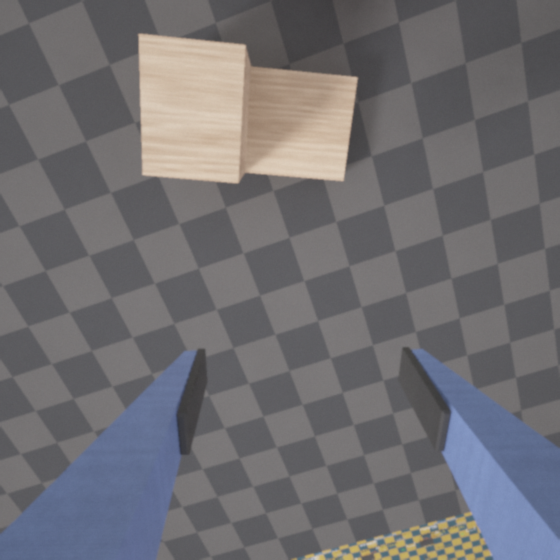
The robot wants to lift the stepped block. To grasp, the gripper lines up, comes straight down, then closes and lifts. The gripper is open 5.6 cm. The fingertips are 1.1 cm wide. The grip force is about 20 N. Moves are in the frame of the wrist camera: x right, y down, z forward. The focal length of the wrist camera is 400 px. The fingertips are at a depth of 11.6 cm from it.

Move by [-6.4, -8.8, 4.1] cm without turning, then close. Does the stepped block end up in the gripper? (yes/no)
no

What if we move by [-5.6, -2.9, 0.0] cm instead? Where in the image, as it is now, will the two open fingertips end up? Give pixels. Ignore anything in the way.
[11, 265] and [207, 265]

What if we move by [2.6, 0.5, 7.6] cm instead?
[290, 342] and [406, 341]

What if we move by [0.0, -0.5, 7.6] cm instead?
[235, 320] and [352, 319]

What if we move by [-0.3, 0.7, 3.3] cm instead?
[214, 365] and [364, 364]
